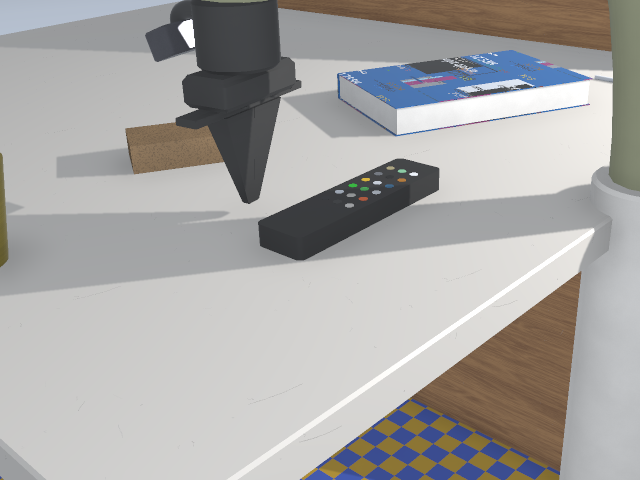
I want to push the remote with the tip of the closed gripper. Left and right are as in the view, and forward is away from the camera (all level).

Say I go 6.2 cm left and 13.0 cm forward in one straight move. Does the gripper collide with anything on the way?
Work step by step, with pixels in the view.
Path of the gripper's tip: (251, 201) to (195, 150)
Height above the table: 1.0 cm to 1.0 cm
After 11.5 cm, a finger hits the box at (208, 136).
Answer: Yes
